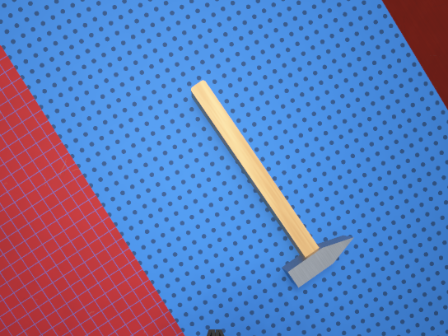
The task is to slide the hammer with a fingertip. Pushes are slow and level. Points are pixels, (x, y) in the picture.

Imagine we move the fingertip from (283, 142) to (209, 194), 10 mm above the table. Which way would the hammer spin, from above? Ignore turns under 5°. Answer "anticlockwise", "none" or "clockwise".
anticlockwise

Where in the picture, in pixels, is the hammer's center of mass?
(304, 246)

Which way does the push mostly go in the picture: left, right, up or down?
left
